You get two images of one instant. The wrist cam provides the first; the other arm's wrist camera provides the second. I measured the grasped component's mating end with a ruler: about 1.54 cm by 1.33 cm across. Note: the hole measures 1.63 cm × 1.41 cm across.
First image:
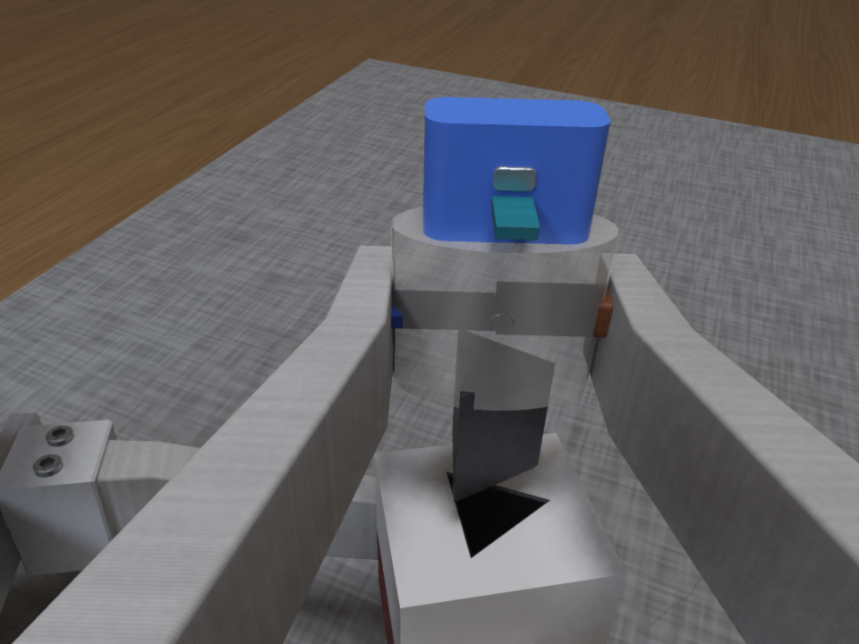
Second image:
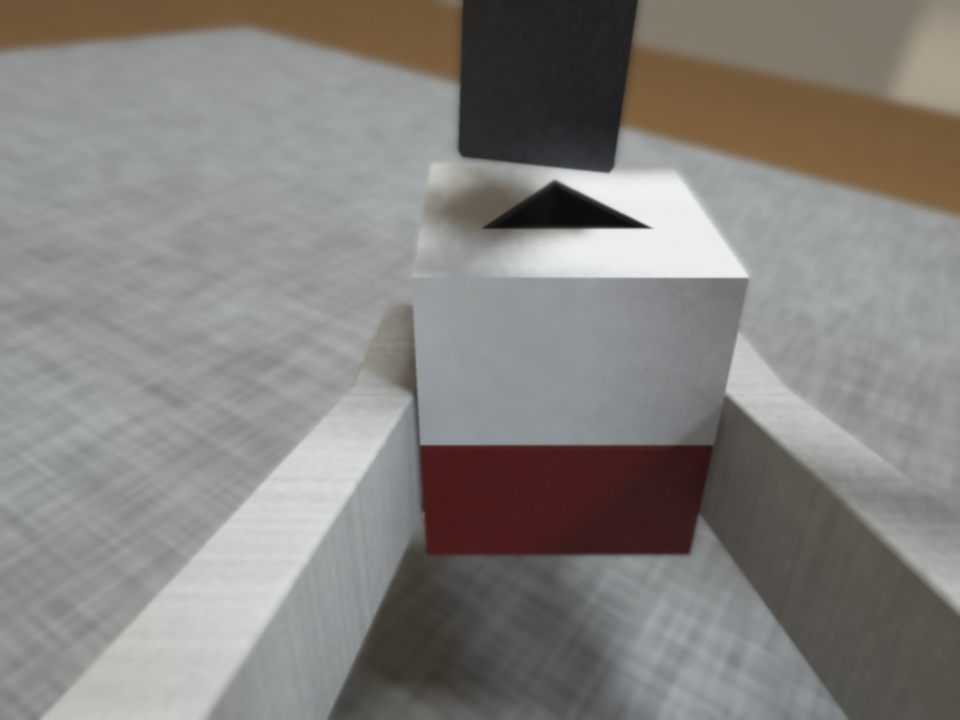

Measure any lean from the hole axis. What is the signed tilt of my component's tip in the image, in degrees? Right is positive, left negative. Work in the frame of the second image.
-2.6°
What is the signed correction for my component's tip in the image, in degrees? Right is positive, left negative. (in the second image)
2.6°
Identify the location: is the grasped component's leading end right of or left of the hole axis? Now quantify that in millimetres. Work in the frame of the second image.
2.8 mm left
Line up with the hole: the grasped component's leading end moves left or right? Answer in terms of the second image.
right
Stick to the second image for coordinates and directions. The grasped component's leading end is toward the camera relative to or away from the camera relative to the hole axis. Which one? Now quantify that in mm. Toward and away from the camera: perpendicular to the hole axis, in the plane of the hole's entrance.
1.4 mm toward
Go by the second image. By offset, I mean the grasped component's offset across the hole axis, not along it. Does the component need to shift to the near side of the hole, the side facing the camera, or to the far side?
far
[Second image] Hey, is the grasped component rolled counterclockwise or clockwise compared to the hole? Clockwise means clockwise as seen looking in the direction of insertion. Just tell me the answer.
clockwise
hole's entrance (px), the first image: [489, 508]
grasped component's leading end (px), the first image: [480, 466]
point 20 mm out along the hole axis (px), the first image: [499, 412]
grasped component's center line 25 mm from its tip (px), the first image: [493, 339]
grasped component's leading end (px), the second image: [539, 152]
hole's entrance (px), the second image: [563, 210]
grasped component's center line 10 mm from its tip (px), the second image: [549, 48]
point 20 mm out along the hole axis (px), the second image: [575, 8]
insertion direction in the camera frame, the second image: [0.00, 0.84, 0.54]
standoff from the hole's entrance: 6.6 mm
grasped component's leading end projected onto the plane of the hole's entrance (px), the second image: [537, 214]
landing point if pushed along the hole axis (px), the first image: [478, 495]
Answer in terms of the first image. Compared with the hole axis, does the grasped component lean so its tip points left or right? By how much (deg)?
0.4° left
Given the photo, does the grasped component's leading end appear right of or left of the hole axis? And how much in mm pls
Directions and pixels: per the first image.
1.9 mm left
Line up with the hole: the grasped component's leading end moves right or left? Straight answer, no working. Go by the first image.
right
